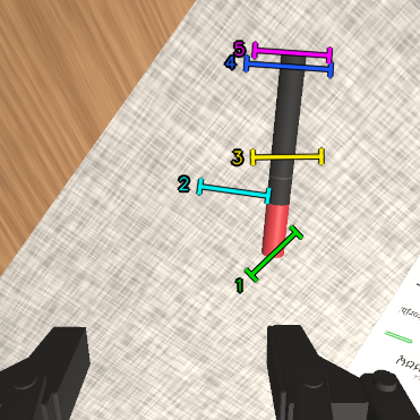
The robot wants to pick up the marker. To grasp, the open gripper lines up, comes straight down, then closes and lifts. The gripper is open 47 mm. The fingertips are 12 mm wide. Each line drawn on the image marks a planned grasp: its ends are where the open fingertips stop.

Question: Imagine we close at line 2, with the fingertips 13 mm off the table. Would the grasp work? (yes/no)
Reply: no
